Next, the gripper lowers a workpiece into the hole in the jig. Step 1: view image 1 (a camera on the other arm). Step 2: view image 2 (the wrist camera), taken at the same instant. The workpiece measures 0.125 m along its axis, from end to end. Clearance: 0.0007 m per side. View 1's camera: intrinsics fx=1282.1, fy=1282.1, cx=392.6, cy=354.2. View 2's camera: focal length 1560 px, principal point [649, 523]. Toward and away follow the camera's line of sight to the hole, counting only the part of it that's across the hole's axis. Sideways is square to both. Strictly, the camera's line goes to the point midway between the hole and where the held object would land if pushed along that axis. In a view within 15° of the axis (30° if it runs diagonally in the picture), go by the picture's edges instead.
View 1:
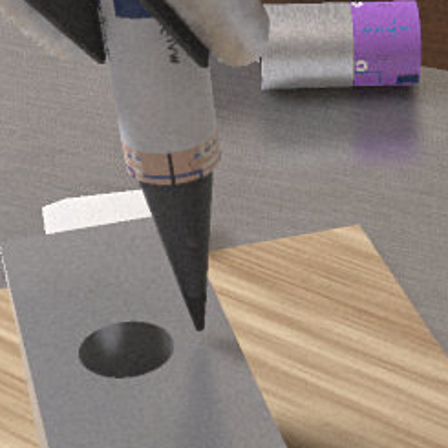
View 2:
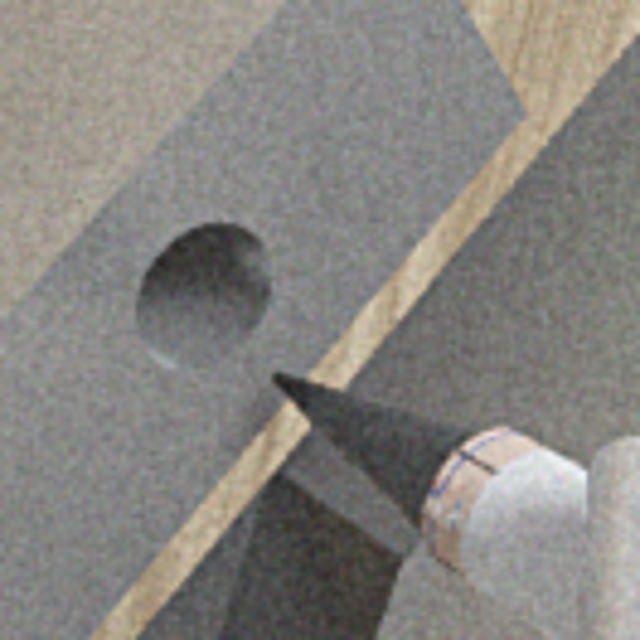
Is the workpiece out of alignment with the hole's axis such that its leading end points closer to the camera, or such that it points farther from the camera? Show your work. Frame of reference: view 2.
If it were straight, the workpiece would be seen about 46° from end-on
It's seen about 43° from end-on
Its back end leans 46 - 43 = 3° closer to the camera, so its leading end points farther from the camera
Answer: Farther

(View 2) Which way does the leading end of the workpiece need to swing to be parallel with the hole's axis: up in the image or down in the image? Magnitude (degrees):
Up, 2 degrees

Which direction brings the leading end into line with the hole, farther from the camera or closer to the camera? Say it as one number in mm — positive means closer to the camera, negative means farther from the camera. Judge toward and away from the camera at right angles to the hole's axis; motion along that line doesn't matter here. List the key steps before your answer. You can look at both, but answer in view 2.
View 2: leading end at [276, 377], hole at [206, 297]
View 1: leading end at [200, 328], hole at [126, 348]
Let g be the gap along the axis, d the offset away from view 2's camera, and s the offset downward in view 2
s ≈ 2.9 mm
In view 2 it looks 10.2 mm out along the axis: 0.67 g + 0.74 d - 0.01 s = 10.2
In view 1 it looks 12.5 mm across the axis (right is positive): 0.96 d + 0.26 s = 12.5
Solving: g = 1.8 mm, d = 12.2 mm
Answer: 12.2
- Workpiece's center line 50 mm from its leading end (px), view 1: [156, 50]
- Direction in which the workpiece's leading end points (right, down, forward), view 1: [0.04, 0.80, 0.60]
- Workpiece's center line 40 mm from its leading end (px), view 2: [541, 536]
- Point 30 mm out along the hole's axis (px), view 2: [405, 426]
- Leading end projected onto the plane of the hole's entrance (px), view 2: [265, 369]
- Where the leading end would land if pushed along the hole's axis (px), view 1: [200, 337]
